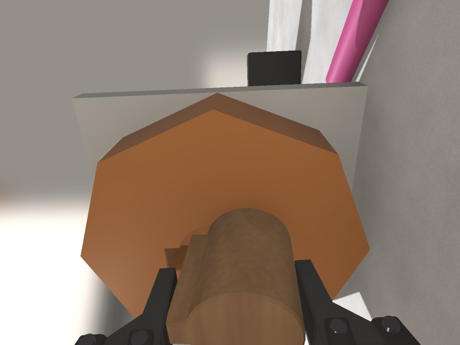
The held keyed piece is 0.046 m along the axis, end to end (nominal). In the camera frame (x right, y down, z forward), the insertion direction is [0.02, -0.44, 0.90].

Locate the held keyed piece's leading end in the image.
(248, 242)

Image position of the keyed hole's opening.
(220, 258)

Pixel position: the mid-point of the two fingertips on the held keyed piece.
(235, 277)

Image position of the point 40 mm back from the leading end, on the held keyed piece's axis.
(245, 321)

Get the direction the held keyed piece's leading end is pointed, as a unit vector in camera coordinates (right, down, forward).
[0.08, -0.44, 0.90]

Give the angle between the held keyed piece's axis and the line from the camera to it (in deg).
39.0 degrees

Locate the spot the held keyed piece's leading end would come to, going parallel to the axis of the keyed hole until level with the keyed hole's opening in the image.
(247, 231)

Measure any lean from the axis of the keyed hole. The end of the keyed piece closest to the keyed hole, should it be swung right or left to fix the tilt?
It should be swung left.

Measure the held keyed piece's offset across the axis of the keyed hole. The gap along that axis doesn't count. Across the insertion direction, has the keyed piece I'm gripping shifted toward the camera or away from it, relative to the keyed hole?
It has shifted toward the camera.

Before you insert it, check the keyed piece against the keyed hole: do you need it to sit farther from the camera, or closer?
Farther

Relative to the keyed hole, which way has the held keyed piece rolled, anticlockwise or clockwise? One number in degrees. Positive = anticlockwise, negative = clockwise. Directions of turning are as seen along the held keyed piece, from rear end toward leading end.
0.5

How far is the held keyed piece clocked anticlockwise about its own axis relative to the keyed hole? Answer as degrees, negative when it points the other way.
0.5

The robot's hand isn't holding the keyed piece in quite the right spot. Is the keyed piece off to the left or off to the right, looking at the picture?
It's off to the right.

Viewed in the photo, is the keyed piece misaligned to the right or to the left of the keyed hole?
Right
